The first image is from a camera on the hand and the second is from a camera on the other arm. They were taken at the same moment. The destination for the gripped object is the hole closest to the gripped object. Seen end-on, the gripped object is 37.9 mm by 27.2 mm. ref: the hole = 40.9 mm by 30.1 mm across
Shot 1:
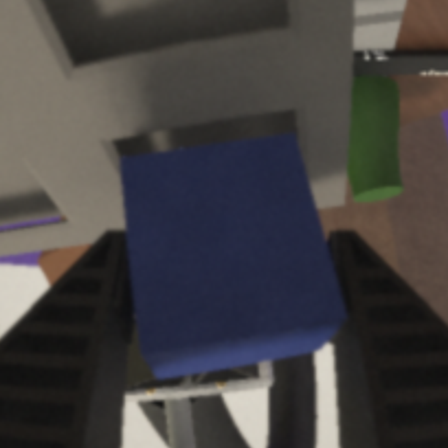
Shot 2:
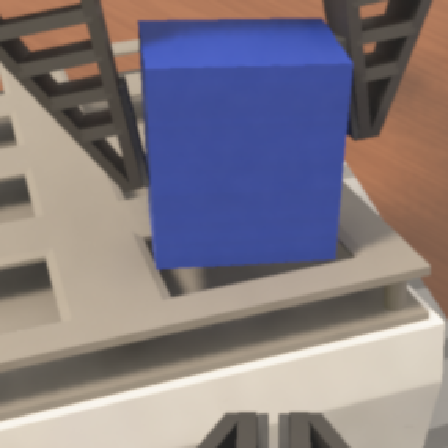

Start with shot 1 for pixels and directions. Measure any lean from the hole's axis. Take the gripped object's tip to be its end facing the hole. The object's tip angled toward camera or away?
toward

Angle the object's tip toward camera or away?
away

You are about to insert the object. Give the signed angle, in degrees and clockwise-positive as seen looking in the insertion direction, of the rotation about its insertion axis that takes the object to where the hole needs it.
-9°

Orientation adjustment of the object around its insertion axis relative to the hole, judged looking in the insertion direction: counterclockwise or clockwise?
counterclockwise

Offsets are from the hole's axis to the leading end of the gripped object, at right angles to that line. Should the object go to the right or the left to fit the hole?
It should go to the right.

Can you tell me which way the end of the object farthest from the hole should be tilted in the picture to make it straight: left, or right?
Left
